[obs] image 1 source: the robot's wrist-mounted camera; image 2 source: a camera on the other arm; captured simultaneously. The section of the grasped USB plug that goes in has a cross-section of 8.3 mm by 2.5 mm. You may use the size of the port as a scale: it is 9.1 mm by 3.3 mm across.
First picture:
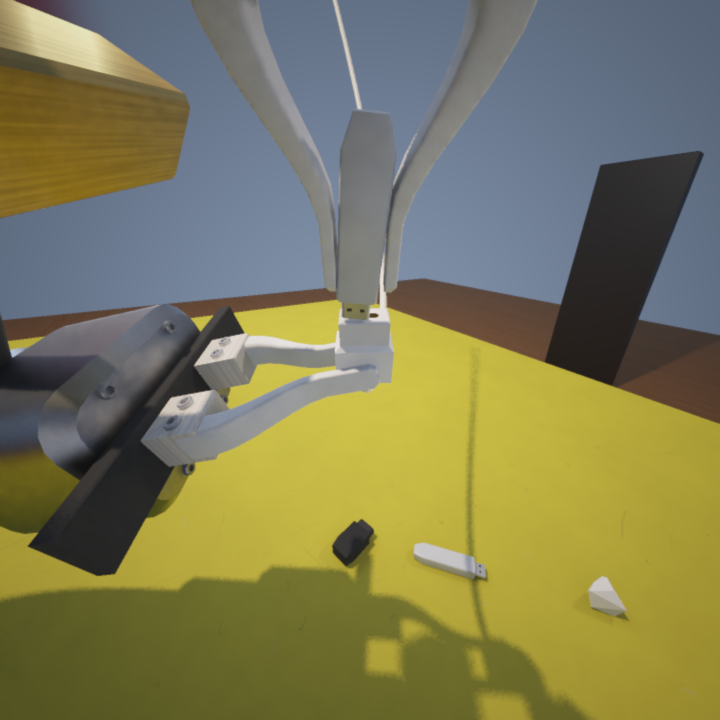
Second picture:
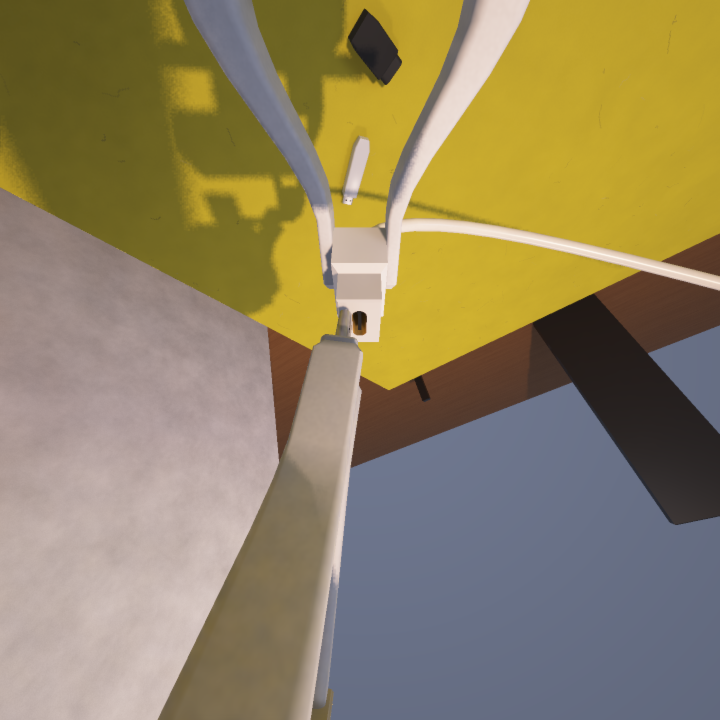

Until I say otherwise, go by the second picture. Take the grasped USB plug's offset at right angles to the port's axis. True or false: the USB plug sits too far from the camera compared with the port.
False
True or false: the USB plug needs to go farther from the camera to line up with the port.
True
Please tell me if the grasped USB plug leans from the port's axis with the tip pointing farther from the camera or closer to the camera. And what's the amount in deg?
closer, 5°
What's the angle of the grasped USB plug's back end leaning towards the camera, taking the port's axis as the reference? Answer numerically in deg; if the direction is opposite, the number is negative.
-5
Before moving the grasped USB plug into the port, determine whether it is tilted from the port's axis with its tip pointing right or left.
right
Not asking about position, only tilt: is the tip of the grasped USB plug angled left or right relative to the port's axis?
right
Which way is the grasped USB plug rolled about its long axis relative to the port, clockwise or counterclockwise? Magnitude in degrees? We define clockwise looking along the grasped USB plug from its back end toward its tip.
clockwise, 2°
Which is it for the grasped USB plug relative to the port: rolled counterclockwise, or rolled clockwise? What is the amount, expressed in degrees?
clockwise, 2°
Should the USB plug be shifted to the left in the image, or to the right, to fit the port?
It should be shifted to the right.
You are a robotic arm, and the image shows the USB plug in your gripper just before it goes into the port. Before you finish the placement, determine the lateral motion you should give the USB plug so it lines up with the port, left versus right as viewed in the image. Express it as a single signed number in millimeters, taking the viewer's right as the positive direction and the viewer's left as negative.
+3 mm
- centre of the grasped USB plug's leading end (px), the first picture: (355, 317)
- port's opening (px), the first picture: (364, 315)
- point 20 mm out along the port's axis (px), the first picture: (364, 249)
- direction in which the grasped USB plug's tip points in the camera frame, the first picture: [-0.09, 0.72, 0.69]
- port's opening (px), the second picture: (359, 324)
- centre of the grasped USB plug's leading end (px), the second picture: (346, 320)
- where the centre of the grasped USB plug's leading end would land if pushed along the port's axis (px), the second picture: (346, 316)
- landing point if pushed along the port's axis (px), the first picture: (355, 320)
